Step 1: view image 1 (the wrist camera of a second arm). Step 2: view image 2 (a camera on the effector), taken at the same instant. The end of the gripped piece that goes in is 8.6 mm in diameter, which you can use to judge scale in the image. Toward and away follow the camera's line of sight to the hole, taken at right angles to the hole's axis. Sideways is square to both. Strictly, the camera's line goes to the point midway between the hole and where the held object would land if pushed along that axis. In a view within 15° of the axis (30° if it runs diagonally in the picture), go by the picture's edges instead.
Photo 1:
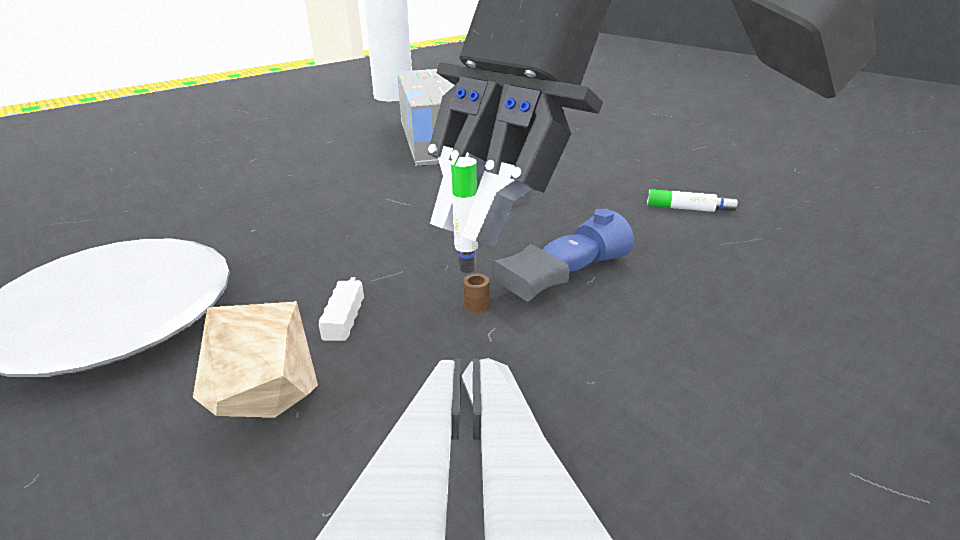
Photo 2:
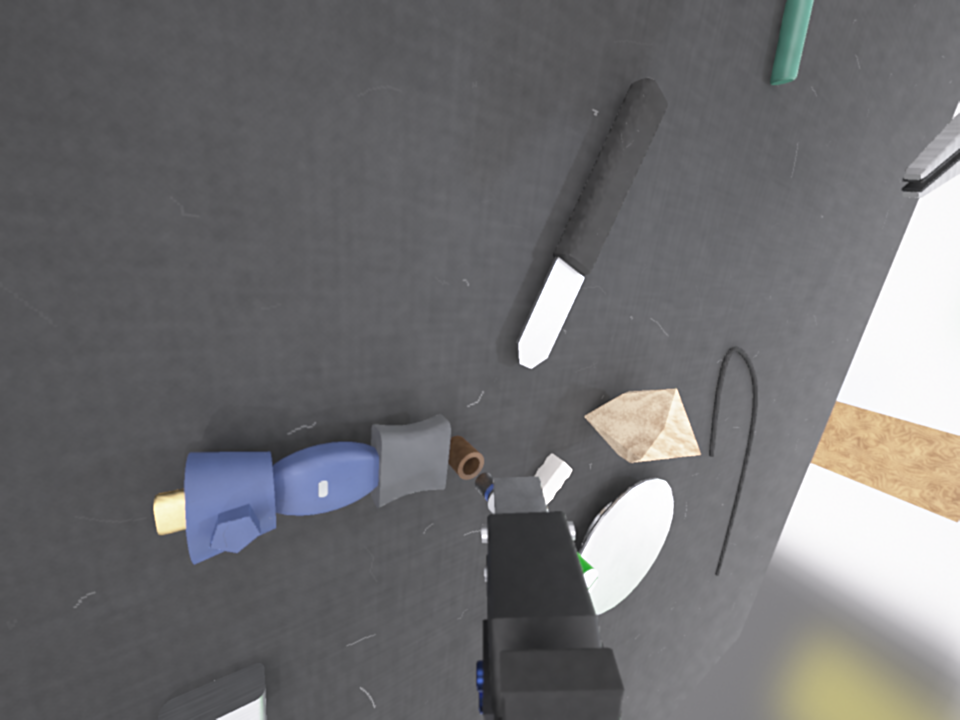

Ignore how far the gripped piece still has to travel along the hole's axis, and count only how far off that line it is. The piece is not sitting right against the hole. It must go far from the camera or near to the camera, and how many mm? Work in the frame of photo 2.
Near to the camera, by 5 mm.
